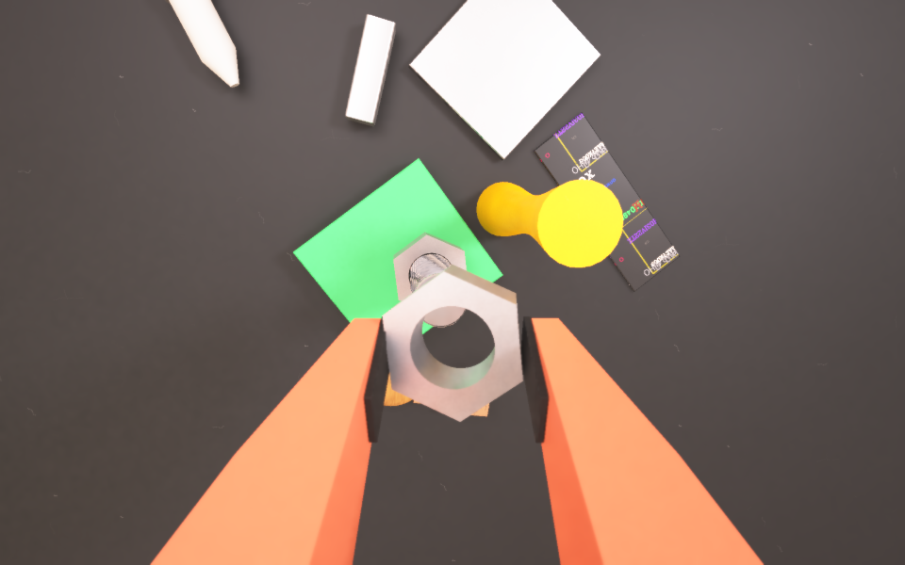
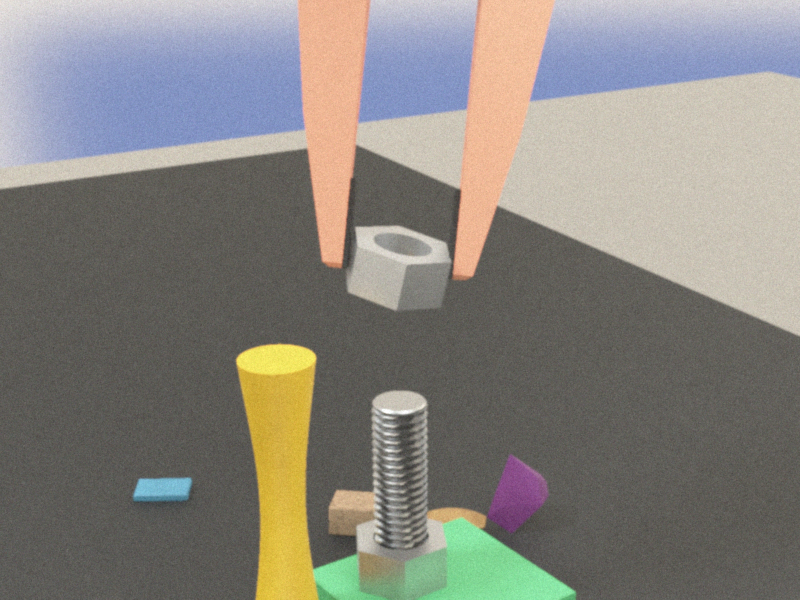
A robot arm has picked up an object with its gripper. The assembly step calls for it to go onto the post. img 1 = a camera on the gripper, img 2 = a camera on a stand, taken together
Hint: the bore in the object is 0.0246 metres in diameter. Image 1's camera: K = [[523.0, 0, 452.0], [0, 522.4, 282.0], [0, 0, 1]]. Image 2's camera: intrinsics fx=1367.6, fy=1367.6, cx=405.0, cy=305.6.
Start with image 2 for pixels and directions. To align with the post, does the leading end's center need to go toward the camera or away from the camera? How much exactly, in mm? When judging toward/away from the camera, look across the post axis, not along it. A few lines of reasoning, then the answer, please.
Image 2: leading end at (392, 290), post at (399, 400)
Image 1: leading end at (459, 331), post at (440, 300)
Let g be the gap along the axis, d the offset away from image 2's camera, and s the offset to the right in image 2
s ≈ -2.2 mm
In image 2 it looks 45.7 mm out along the axis: 0.91 g + 0.4 d = 45.7
In image 1 it looks 11.6 mm out along the axis: 0.22 g + 0.93 d - 0.3 s = 11.6
Solving: g = 50.3 mm, d = -0.1 mm
Answer: Away, 0.1 mm
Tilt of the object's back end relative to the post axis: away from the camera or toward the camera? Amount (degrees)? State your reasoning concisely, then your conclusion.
Leading end at (392, 290)
20 mm back along its center line: (402, 245)
If it were straight, that would be at (392, 243)
The difference has a component of 0.6 px toward the camera
At about 0.73 px/mm, that's 0.6 / 0.73 = 0.8 mm
Its back end leans asin(0.8 / 20) = 2° that way, so its leading end points away from the camera
Answer: Toward, 2°
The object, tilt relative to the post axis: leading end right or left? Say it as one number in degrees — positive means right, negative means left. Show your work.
Leading end at (392, 290)
20 mm back along its center line: (402, 245)
If it were straight, that would be at (392, 243)
The difference has a component of 10.6 px right
At about 2.45 px/mm, that's 10.6 / 2.45 = 4.3 mm
Its back end leans asin(4.3 / 20) = 12° that way, so its leading end points left
Answer: -12
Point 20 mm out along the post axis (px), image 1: (444, 311)
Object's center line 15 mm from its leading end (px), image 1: (454, 343)
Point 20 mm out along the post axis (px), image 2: (398, 357)
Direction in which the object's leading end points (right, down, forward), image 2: [-0.21, 0.91, 0.37]
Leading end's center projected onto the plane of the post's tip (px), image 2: (394, 401)
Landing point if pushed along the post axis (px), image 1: (446, 299)
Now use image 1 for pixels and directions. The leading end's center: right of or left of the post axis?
Right
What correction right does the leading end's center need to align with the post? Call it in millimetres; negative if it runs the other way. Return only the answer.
-2.2
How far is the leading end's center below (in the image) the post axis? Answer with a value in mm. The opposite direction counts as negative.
-0.2
